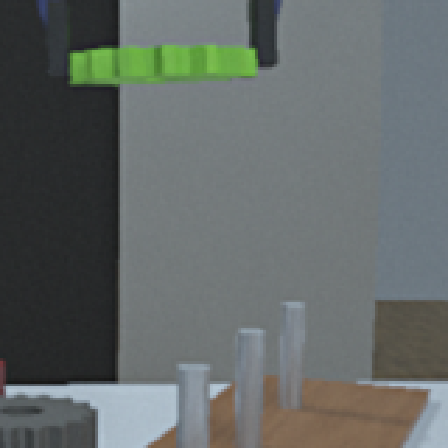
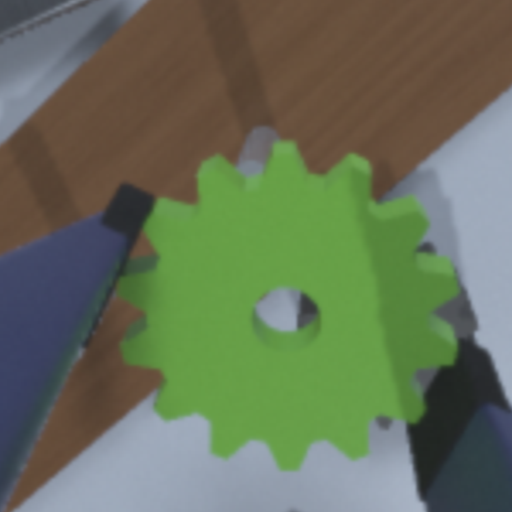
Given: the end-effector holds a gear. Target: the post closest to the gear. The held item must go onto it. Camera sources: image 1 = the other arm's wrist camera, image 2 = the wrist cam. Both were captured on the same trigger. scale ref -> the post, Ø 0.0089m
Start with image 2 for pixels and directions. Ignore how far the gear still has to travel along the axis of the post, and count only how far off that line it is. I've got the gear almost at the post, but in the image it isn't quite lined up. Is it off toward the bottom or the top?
top
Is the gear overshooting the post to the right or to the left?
right
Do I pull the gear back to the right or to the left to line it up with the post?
left
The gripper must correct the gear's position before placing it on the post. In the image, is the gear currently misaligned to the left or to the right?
To the right
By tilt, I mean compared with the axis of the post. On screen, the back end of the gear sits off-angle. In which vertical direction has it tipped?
Down
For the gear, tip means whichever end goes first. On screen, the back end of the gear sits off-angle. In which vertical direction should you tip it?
Up
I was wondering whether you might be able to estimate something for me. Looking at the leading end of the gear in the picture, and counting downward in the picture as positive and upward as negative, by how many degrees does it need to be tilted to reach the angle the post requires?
+2.4°
